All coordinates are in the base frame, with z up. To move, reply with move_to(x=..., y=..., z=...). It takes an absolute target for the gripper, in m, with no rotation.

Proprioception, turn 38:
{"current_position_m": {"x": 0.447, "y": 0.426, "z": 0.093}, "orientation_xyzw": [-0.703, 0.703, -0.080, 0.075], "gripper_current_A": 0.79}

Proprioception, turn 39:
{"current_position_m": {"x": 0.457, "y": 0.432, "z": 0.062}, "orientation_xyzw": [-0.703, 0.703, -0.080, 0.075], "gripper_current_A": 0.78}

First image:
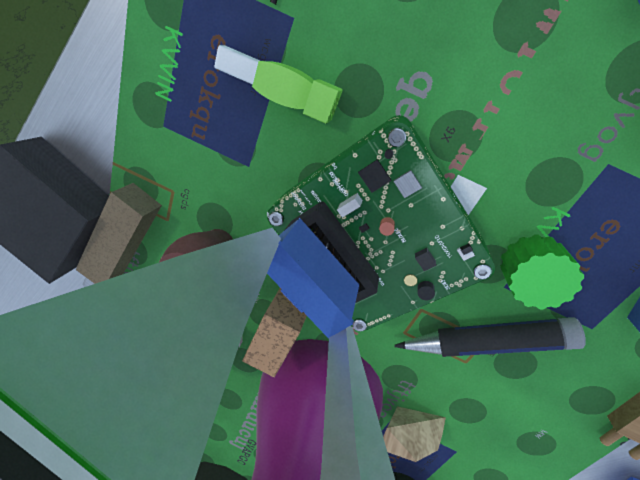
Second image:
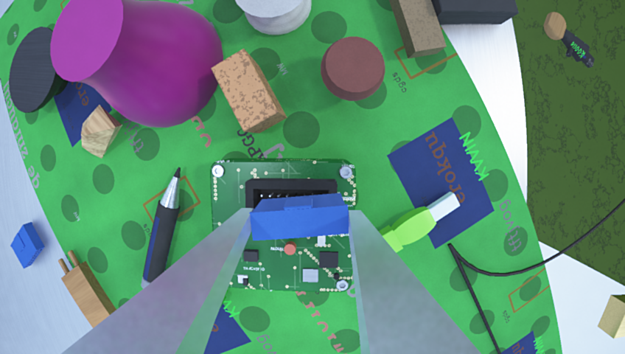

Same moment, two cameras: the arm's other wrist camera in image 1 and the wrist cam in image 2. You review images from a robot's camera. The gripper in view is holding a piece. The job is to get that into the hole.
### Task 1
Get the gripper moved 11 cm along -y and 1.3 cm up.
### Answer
move_to(x=0.457, y=0.322, z=0.075)

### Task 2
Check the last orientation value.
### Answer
[-0.703, 0.703, -0.080, 0.075]
